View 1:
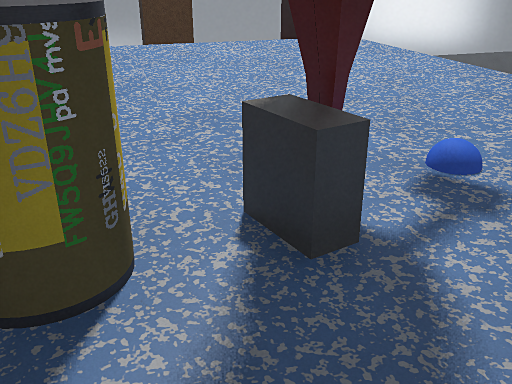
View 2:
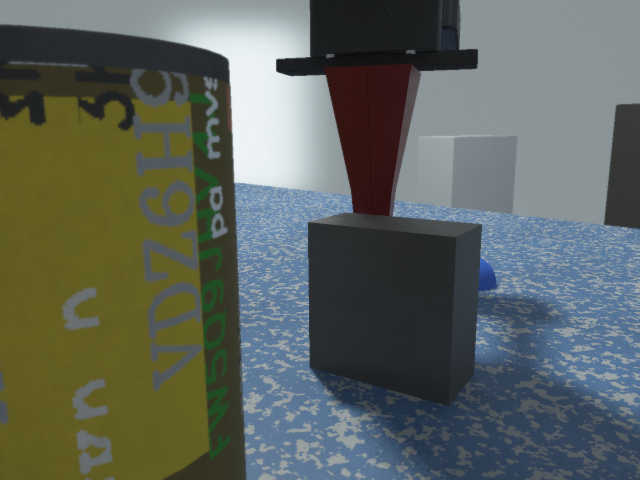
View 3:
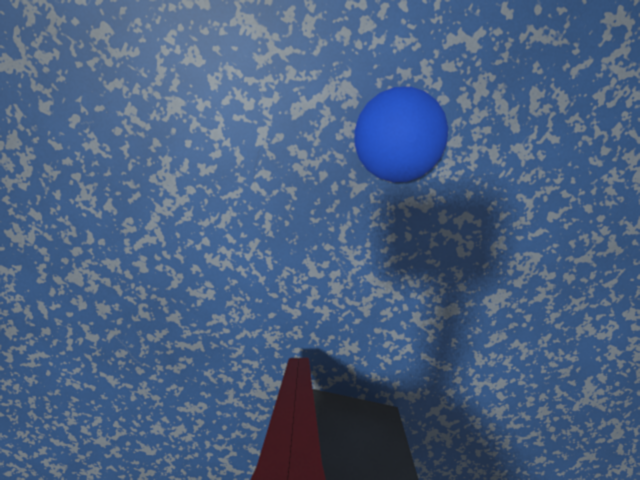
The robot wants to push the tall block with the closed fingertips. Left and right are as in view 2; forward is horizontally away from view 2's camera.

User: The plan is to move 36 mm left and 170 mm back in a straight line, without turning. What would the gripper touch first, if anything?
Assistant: The tall block
